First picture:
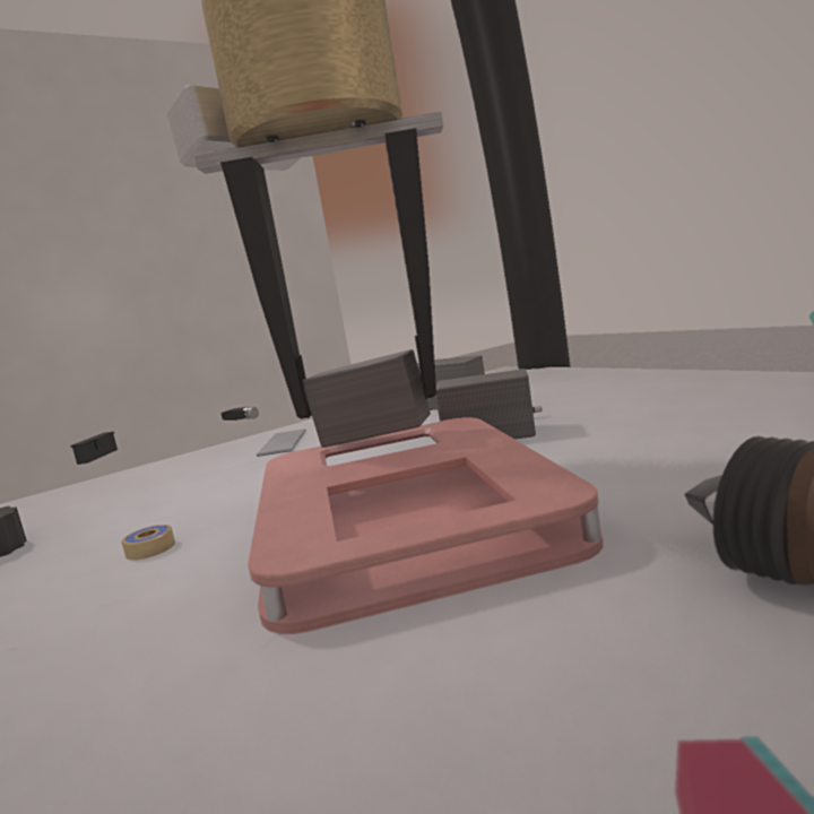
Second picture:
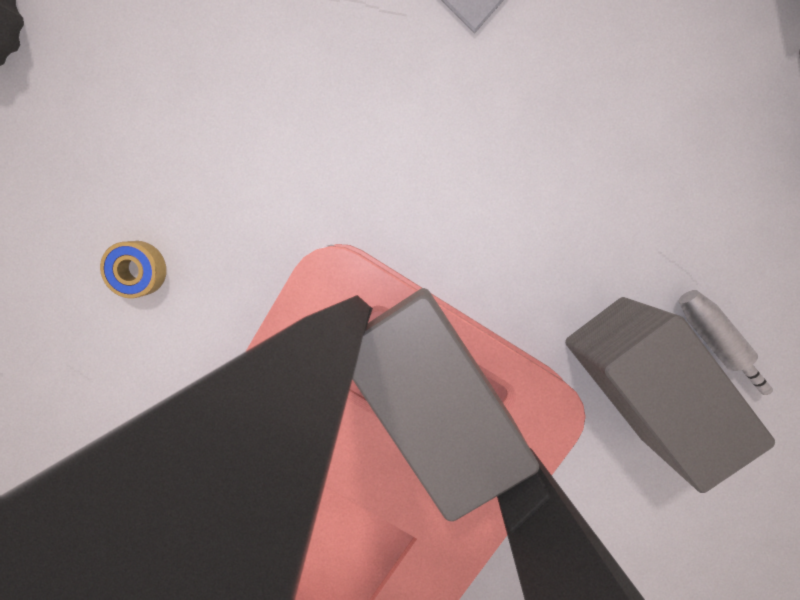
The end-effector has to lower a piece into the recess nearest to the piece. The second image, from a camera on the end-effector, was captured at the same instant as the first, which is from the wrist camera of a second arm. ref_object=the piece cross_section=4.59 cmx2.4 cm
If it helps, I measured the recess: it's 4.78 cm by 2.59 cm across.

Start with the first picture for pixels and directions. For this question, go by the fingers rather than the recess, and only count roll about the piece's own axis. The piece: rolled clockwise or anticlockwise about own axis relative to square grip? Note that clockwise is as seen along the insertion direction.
Clockwise
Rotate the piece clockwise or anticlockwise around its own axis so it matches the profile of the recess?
Anticlockwise
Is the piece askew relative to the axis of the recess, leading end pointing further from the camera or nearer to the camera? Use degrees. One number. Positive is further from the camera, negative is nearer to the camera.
-2
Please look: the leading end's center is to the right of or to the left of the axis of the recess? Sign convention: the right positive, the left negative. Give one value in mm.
-0.4
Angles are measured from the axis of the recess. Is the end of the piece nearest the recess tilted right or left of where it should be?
right
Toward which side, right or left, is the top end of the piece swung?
left
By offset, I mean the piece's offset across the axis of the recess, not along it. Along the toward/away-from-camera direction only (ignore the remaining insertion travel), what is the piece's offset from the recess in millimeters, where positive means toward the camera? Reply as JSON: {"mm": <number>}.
{"mm": -6.4}
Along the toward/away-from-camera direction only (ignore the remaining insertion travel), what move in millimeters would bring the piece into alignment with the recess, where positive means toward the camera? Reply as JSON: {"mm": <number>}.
{"mm": 6.4}
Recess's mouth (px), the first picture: [380, 446]
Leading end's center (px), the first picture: [377, 431]
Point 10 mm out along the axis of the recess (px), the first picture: [376, 423]
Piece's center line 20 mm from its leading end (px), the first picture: [364, 387]
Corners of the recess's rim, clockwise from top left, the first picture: [324, 450], [427, 429], [441, 441], [327, 465]
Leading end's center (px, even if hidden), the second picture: [434, 376]
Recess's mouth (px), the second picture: [420, 387]
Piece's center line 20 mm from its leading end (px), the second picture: [436, 397]
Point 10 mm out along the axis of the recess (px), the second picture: [422, 400]
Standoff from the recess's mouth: 5.3 mm
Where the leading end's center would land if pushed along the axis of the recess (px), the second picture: [433, 370]
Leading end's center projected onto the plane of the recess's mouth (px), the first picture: [379, 442]
